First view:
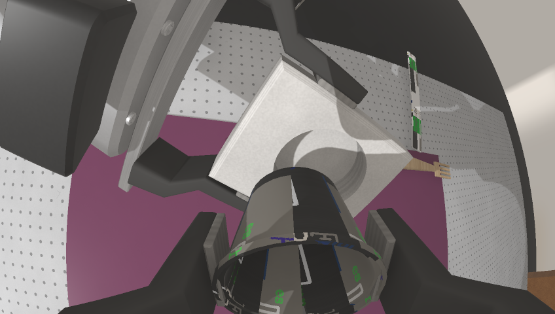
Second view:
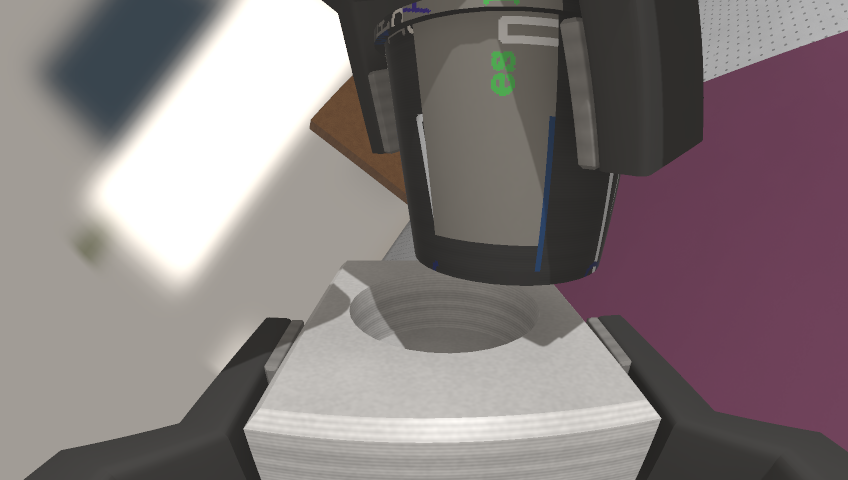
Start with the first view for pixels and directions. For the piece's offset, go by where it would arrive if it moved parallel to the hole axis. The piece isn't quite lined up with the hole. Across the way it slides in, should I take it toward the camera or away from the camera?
toward
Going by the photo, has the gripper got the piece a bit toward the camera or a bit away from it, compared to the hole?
A bit away from the camera, 3.2 mm.
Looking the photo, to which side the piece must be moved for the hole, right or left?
Right
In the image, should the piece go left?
No
